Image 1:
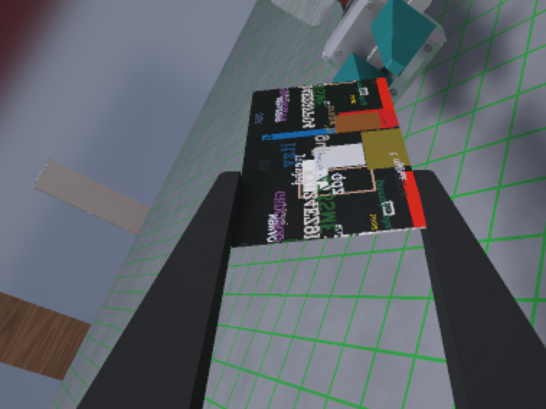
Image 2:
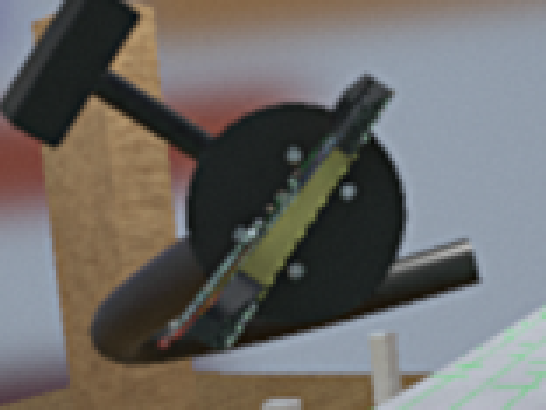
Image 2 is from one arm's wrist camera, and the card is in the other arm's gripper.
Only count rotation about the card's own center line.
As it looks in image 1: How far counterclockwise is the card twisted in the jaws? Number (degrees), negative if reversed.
+5

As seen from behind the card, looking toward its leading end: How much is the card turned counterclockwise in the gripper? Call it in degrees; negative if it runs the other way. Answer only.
+5

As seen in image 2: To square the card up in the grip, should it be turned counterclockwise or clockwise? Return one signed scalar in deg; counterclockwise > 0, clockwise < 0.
+5

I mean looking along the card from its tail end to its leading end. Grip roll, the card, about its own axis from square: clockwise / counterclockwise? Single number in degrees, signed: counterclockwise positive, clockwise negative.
+5
